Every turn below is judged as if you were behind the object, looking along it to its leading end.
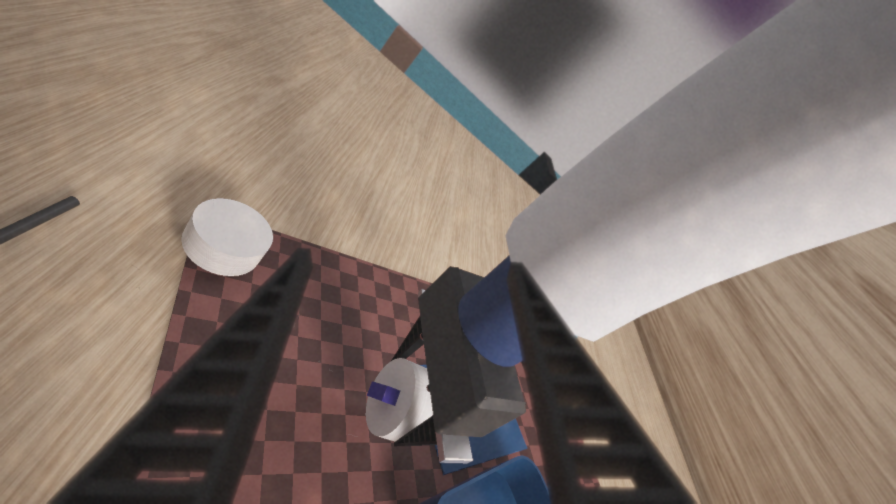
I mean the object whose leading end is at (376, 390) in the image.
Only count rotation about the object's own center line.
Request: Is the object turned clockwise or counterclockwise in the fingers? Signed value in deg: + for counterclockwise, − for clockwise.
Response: 32
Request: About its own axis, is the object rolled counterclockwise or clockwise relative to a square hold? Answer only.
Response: counterclockwise
